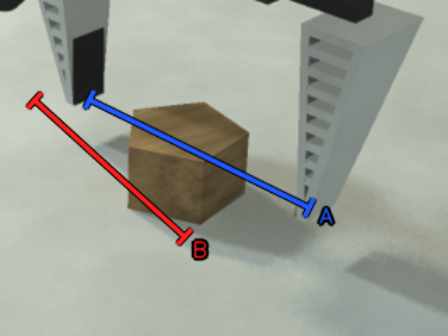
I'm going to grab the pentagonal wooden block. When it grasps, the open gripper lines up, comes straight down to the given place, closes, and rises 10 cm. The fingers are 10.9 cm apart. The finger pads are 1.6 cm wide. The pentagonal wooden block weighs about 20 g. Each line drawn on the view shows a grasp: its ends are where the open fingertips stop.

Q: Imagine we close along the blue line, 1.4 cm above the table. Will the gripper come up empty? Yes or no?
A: No
